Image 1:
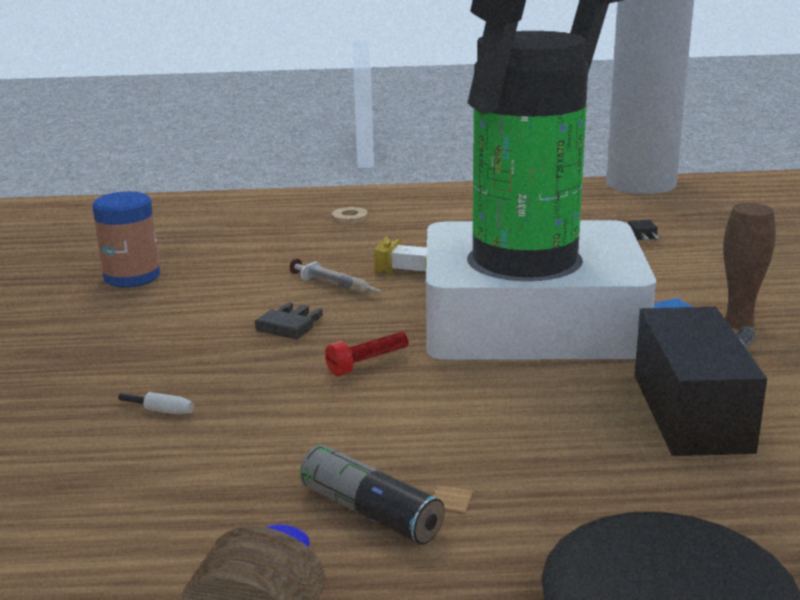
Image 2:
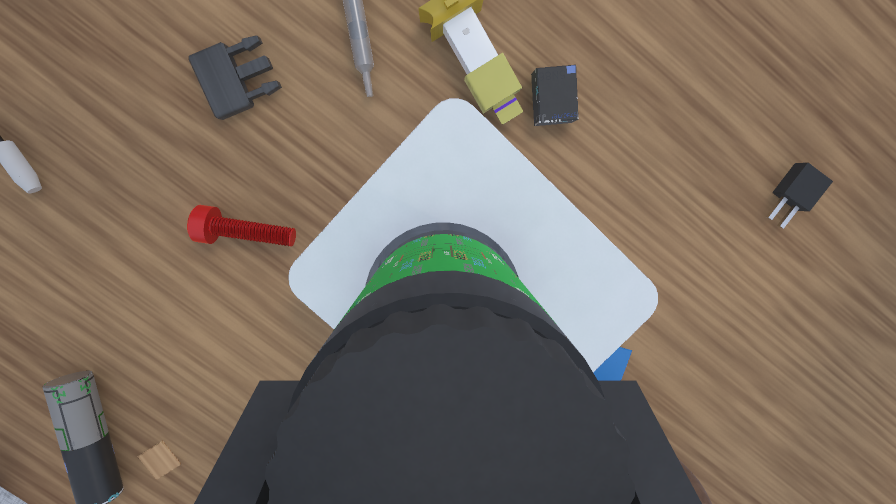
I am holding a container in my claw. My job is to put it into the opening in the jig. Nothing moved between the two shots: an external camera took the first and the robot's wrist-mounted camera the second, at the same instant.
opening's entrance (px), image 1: (524, 259)
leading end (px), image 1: (524, 258)
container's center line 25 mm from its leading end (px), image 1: (526, 219)
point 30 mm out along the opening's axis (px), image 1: (525, 212)
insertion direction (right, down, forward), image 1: [0.02, 0.91, 0.41]
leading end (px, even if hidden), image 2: (444, 301)
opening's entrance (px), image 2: (443, 301)
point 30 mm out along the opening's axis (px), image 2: (443, 321)
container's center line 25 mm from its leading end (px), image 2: (444, 317)
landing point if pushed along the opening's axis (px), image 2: (444, 301)
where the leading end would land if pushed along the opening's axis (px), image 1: (524, 259)
